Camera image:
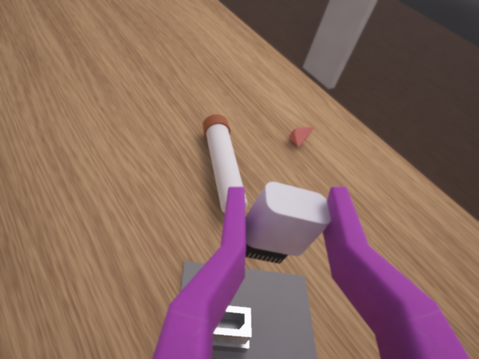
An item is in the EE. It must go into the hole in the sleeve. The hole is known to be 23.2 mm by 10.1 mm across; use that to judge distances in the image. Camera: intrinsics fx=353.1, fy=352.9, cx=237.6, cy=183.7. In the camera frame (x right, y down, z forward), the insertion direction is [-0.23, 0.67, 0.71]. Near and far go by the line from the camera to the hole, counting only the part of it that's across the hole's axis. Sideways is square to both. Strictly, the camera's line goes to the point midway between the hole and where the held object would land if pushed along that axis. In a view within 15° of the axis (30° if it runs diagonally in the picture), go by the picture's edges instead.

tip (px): (261, 251)
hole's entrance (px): (225, 319)
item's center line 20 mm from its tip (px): (281, 224)
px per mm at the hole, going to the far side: 1.7
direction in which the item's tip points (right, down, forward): [-0.34, 0.64, 0.69]
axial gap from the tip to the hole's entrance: 75.7 mm
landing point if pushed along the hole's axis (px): (225, 320)

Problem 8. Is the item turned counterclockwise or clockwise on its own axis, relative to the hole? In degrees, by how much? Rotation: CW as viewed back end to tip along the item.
0°

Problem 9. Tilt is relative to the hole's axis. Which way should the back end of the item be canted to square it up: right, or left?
It should be canted left.

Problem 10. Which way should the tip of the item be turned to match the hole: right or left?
Right
